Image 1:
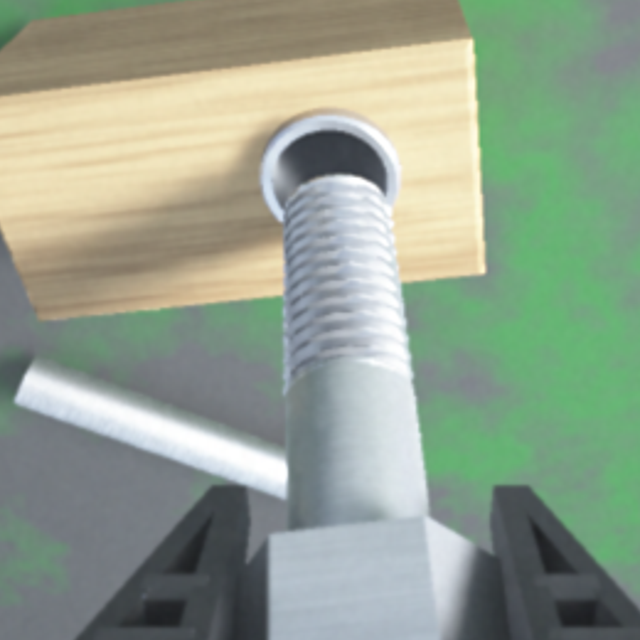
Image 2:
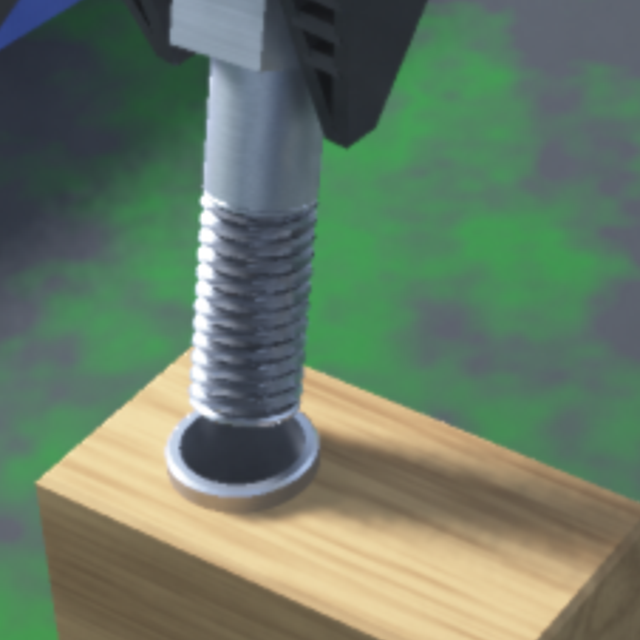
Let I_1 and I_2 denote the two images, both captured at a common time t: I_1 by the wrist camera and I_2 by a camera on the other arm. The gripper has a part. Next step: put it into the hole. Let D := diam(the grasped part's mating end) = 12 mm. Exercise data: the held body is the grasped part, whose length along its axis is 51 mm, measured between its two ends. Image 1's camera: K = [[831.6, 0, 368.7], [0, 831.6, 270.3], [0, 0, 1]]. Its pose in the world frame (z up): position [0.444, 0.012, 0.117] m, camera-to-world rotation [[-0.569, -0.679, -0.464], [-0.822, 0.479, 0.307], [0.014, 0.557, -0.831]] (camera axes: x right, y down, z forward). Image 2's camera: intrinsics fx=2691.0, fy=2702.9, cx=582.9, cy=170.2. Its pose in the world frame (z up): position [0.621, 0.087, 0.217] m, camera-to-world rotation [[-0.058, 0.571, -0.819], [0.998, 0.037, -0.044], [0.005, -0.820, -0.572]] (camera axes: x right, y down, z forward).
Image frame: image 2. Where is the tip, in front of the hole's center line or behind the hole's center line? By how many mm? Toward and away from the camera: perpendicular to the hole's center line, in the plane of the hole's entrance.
behind, 2 mm
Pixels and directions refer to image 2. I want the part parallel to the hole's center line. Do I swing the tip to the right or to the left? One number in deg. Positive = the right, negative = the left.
+8.2
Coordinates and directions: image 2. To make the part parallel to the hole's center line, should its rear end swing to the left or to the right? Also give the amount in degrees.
left, 8.2 degrees
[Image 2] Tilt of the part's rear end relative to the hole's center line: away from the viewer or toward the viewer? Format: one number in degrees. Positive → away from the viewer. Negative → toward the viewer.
+12.8
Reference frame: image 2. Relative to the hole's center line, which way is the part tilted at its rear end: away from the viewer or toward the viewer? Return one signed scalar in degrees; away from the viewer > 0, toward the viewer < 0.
+12.8
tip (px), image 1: [336, 212]
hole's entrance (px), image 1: [329, 183]
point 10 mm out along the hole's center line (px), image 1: [327, 229]
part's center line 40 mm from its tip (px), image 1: [362, 573]
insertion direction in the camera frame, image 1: [-0.01, -0.56, 0.83]
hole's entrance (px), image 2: [242, 442]
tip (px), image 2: [245, 403]
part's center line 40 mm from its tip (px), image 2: [272, 38]
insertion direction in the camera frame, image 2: [-0.01, 0.82, 0.57]
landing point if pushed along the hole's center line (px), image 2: [247, 431]
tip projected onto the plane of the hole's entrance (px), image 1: [336, 195]
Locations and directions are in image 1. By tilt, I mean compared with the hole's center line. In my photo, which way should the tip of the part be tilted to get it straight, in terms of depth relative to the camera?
Away from the camera
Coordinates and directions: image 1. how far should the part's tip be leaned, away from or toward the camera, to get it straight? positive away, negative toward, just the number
+14.5°
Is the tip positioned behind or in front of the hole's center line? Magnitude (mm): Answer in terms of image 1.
behind, 2 mm
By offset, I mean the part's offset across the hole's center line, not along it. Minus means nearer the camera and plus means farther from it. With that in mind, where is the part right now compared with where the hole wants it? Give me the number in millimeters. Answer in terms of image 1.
+2 mm
